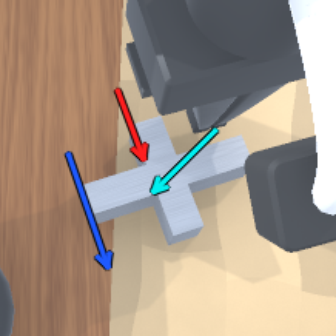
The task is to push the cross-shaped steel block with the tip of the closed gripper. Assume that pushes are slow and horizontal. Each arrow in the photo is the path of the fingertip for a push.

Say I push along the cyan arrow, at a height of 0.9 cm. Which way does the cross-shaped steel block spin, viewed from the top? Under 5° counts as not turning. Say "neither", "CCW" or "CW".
neither
